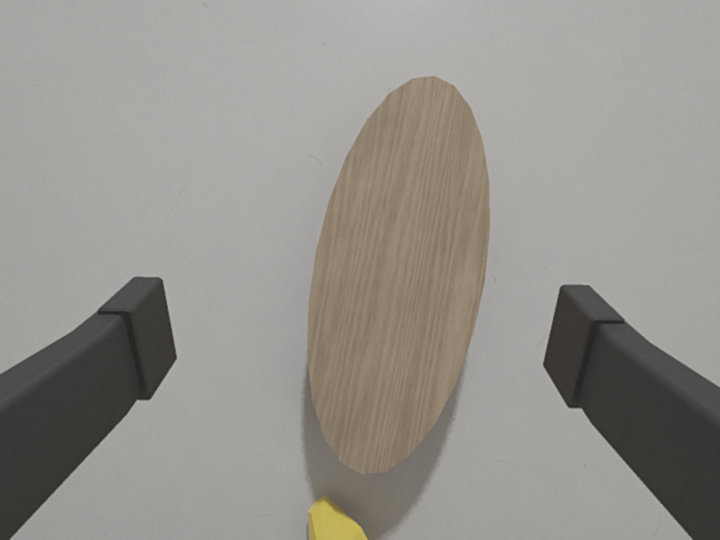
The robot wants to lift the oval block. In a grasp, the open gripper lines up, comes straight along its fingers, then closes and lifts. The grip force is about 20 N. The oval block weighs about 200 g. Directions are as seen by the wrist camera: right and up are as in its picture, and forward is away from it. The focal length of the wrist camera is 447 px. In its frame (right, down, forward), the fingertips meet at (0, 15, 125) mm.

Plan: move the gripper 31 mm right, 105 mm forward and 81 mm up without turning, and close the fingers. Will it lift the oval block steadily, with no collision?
Yes
